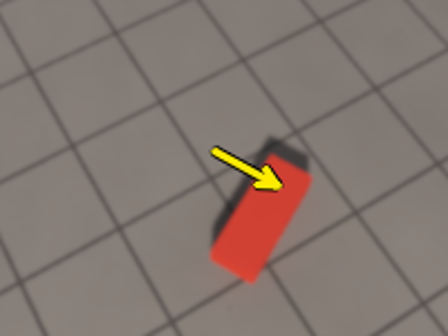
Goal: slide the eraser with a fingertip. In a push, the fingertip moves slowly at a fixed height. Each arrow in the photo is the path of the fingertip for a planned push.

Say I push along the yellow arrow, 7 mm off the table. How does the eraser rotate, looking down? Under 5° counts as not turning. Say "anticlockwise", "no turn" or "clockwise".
clockwise
